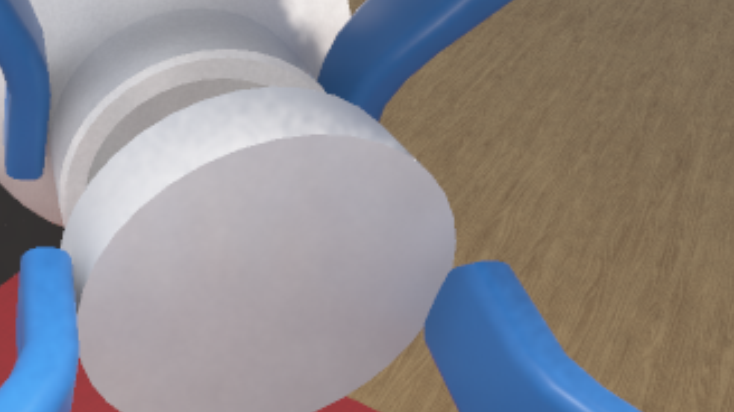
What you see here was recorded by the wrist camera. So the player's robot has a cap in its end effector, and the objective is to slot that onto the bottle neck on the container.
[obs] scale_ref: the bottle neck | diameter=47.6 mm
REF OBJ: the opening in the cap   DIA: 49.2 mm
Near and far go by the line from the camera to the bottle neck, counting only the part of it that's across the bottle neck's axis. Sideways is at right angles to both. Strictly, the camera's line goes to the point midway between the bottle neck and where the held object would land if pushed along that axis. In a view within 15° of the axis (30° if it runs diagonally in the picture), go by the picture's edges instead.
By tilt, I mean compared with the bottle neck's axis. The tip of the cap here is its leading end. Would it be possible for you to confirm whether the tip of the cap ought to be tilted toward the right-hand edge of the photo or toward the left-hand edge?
It ought to be tilted toward the right-hand edge.
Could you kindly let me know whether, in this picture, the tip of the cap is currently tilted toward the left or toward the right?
The tip is tilted toward the left.
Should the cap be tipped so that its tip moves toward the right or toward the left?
Its tip should move toward the right.
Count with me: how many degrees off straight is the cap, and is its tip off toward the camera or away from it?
5.1 degrees, toward the camera.
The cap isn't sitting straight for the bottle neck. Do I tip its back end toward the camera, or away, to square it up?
Toward
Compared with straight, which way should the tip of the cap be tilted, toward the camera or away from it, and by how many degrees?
Away from the camera, 5.1°
